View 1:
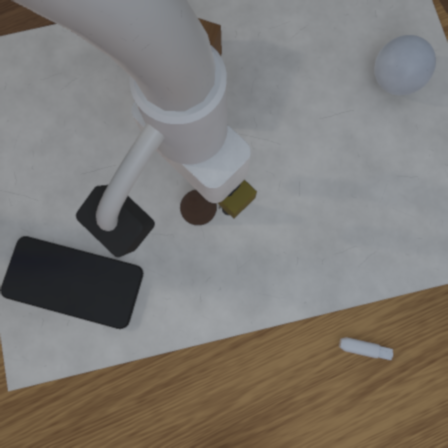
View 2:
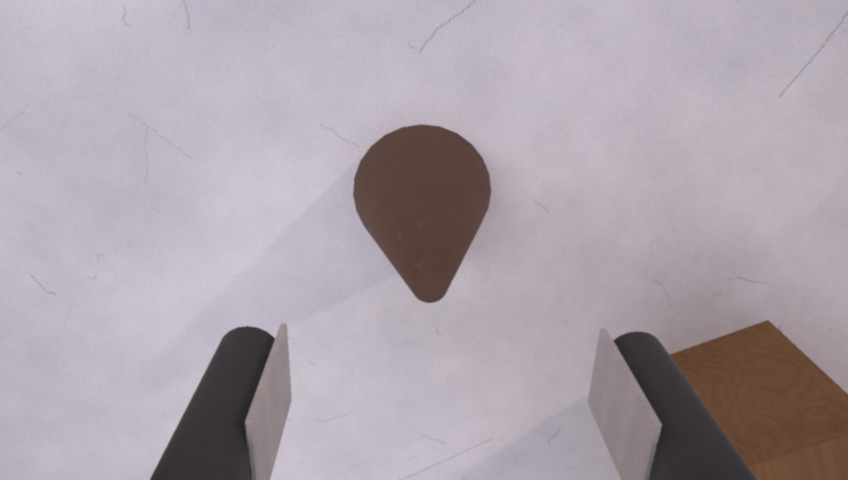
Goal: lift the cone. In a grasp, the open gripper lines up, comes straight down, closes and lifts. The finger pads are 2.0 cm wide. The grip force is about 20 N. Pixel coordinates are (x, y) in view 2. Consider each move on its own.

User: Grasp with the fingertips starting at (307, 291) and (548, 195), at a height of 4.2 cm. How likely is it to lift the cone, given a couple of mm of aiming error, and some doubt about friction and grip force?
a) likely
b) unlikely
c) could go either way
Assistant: a

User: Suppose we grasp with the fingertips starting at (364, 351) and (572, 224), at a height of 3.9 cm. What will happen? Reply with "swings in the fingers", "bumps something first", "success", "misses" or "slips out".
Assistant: slips out

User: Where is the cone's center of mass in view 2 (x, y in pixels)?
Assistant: (424, 214)

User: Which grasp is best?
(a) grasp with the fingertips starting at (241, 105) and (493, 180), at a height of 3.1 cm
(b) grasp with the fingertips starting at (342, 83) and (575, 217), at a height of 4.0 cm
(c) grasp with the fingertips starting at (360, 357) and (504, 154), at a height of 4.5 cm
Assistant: (c)

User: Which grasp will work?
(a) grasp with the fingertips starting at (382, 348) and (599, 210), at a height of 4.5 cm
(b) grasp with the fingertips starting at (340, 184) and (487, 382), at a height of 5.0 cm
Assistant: (b)

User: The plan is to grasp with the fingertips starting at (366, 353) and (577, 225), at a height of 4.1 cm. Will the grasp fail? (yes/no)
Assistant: yes

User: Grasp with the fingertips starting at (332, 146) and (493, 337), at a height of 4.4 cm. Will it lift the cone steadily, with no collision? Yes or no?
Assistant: Yes

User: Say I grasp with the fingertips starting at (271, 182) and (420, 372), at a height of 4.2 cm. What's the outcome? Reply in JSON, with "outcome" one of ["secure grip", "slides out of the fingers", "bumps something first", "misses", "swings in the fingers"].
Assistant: {"outcome": "misses"}

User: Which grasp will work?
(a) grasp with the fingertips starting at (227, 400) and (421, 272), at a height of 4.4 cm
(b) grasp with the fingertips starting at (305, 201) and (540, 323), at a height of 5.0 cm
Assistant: (b)
